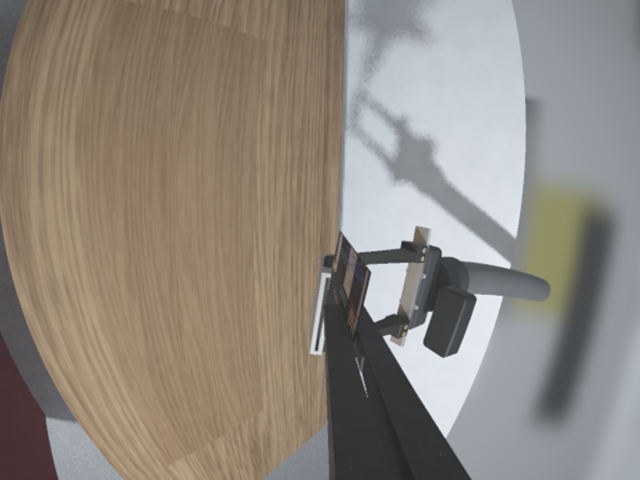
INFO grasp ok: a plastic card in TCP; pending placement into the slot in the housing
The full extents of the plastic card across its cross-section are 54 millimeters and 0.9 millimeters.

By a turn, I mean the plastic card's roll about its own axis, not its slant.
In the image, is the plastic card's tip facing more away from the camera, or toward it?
Away

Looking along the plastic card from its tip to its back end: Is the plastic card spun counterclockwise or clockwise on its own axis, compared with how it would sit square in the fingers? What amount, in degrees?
8° counterclockwise

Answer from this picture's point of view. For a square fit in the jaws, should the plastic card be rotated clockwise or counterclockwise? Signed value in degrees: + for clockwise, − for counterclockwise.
-8

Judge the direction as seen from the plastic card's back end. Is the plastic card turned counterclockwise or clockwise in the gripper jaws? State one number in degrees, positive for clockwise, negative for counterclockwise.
8

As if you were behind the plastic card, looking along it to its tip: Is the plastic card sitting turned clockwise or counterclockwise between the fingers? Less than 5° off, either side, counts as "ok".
Clockwise
